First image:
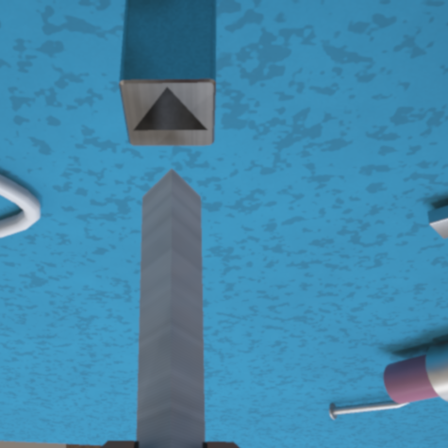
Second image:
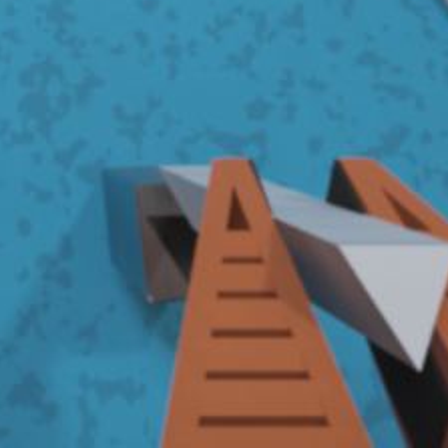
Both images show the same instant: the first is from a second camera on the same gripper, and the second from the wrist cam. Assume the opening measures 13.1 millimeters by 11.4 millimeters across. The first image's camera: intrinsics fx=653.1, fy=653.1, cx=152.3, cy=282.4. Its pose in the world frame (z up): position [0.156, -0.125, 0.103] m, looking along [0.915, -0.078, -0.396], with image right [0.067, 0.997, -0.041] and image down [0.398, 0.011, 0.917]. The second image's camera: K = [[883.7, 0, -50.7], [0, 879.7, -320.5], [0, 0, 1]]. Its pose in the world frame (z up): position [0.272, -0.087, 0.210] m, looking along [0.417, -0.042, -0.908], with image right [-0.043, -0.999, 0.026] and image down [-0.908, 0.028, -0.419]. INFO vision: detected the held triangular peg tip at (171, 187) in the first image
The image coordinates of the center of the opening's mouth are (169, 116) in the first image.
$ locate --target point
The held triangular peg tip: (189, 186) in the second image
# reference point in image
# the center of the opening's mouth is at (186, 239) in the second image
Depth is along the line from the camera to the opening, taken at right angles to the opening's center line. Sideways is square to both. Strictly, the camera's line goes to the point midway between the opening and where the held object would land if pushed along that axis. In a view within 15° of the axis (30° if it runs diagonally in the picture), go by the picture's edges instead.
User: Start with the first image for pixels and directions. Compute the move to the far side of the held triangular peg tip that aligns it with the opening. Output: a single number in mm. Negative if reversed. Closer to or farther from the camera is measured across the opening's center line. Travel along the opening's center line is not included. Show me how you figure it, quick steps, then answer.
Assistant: The first image: tip at (171, 187), opening at (169, 116)
The second image: tip at (189, 186), opening at (186, 239)
Let g be the gap along the axis, d the offset away from the first image's camera, and s the offset to the right in the first image
s ≈ 0.9 mm
In the first image it looks 12.2 mm out along the axis: 0.79 g + 0.61 d = 12.2
In the second image it looks -7.5 mm across the axis (down is positive): -0.89 d + 0.45 s = -7.5
Solving: g = 8.6 mm, d = 8.9 mm
=> -8.9

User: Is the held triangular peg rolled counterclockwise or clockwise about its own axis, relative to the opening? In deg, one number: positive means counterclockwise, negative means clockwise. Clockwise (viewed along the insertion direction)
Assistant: -2

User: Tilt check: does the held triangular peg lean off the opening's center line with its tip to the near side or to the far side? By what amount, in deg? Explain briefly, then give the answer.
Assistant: Tip at (171, 187)
30 mm back along its center line: (171, 349)
If it were straight, that would be at (166, 350)
The difference has a component of 0.6 px to the near side
At about 1.91 px/mm, that's 0.6 / 1.91 = 0.3 mm
Its back end leans asin(0.3 / 30) = 1° that way, so its tip points to the far side
=> Far side, 1°

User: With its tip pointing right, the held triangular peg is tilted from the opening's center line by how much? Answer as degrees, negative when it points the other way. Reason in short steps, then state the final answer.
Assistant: Tip at (171, 187)
30 mm back along its center line: (171, 349)
If it were straight, that would be at (166, 350)
The difference has a component of 4.9 px right
At about 6.31 px/mm, that's 4.9 / 6.31 = 0.8 mm
Its back end leans asin(0.8 / 30) = 2° that way, so its tip points left
=> -2
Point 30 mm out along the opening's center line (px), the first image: (163, 278)
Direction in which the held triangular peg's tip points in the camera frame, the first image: [0.02, -0.91, 0.41]
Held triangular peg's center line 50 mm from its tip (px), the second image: (297, 236)
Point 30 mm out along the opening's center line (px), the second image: (243, 273)
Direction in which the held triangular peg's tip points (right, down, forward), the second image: [0.00, 0.41, 0.91]
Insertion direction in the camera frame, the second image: [-0.03, 0.42, 0.91]
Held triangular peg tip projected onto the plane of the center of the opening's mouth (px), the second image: (176, 181)
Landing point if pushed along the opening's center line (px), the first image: (173, 147)

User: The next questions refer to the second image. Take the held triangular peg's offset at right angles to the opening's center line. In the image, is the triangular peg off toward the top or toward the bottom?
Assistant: Top

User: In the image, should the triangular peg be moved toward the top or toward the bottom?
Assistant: Bottom
